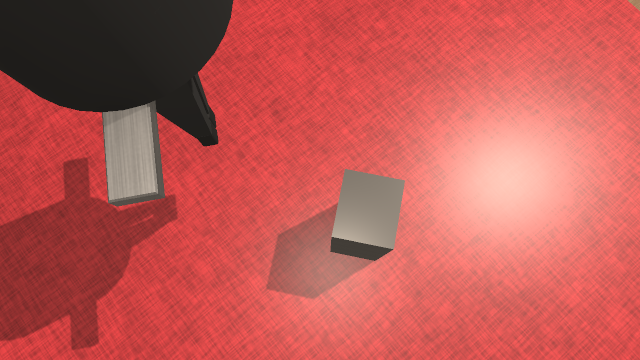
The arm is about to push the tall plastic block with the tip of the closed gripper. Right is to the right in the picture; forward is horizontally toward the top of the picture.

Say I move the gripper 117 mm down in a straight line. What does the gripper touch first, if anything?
The table
